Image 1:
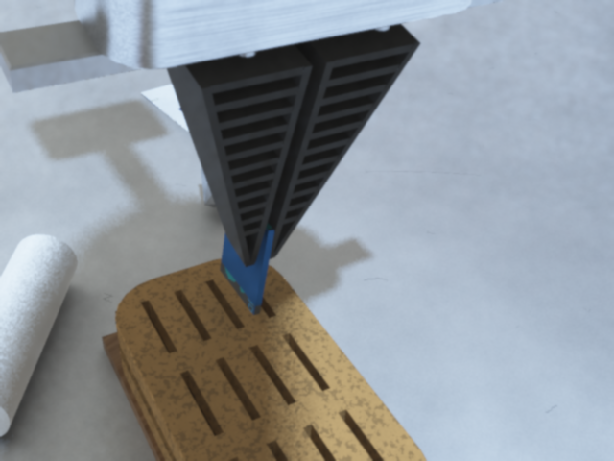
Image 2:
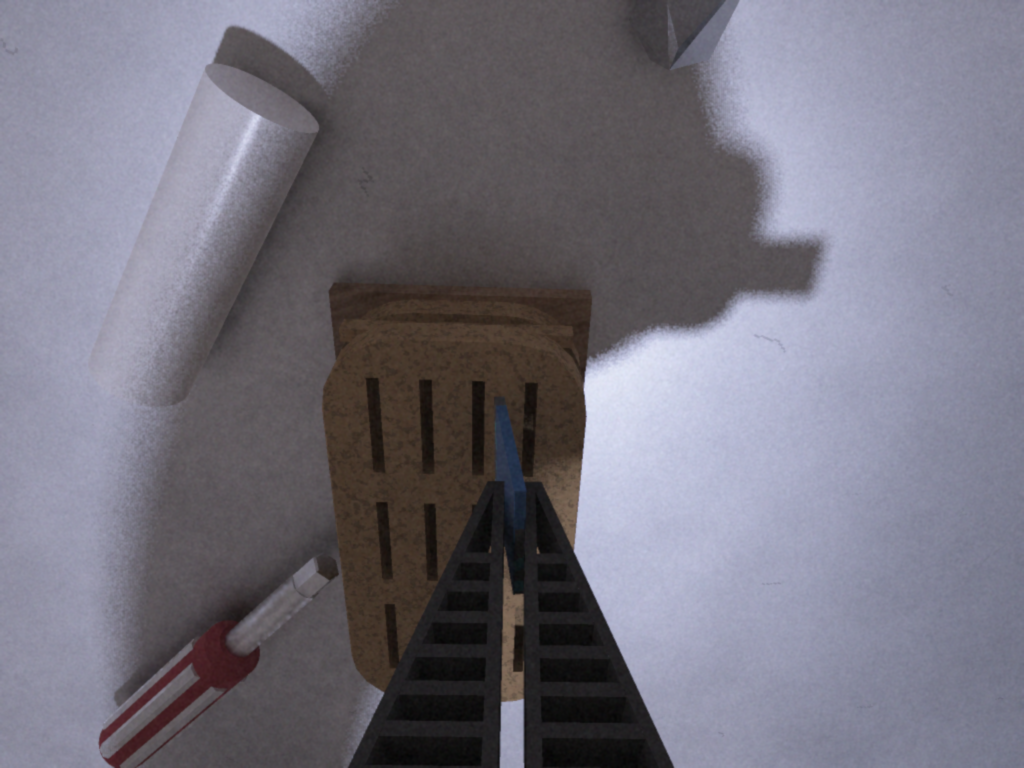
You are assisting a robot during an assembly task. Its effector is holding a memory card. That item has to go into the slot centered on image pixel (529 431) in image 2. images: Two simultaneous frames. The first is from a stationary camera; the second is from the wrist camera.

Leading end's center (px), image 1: x=239, y=291
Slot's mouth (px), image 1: x=255, y=293
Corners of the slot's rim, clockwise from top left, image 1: x=235, y=272, x=243, y=269, x=276, y=315, x=269, y=318
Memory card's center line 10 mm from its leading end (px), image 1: x=242, y=267
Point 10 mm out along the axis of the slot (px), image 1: x=256, y=270
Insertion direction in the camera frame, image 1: [-0.06, 0.79, 0.61]
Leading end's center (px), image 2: x=499, y=444
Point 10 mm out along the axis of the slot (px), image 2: x=529, y=458
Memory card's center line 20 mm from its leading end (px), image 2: x=510, y=502
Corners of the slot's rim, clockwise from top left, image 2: x=525, y=382, x=538, y=382, x=533, y=476, x=521, y=476
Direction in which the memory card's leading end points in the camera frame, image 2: [-0.13, -0.49, 0.86]
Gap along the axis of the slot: 4 mm
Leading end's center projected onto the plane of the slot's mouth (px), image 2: x=499, y=434
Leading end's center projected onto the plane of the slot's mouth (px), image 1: x=239, y=300
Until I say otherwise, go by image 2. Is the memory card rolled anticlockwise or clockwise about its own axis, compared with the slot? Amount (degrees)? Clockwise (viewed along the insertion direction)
1 degree anticlockwise
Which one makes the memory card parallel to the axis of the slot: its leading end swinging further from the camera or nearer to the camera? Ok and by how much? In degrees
0 degrees
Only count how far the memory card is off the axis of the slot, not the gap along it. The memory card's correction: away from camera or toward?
Toward the camera.
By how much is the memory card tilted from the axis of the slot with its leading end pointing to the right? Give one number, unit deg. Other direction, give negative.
-8
